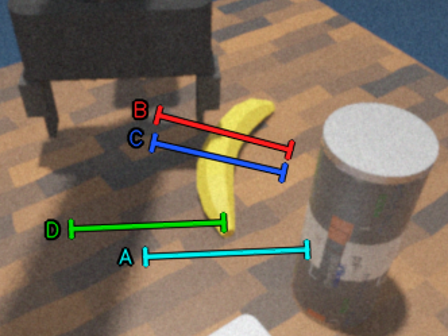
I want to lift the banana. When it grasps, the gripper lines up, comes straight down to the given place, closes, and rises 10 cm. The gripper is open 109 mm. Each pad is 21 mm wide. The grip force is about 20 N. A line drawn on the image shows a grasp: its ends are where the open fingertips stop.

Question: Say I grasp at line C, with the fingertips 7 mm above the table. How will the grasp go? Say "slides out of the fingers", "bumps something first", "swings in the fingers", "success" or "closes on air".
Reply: success
